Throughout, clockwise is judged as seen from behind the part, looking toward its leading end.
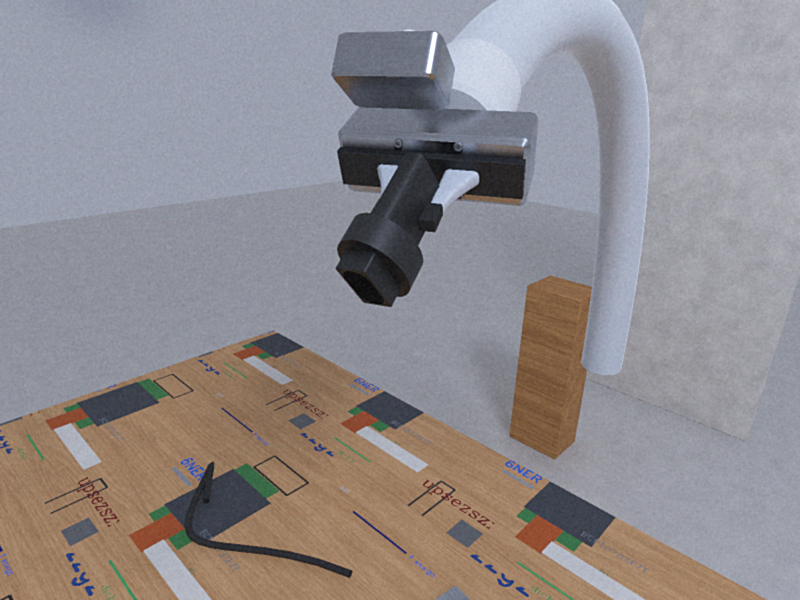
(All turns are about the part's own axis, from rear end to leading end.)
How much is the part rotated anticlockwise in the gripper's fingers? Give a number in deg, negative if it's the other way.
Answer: -16
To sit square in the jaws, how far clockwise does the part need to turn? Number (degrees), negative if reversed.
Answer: -16
